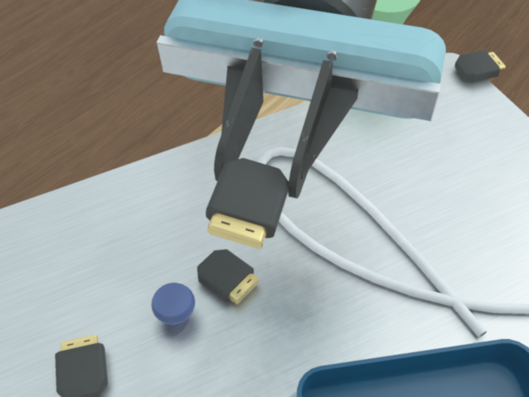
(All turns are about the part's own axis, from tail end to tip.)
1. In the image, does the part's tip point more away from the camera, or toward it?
Toward

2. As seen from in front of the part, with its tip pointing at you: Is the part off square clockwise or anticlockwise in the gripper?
Clockwise
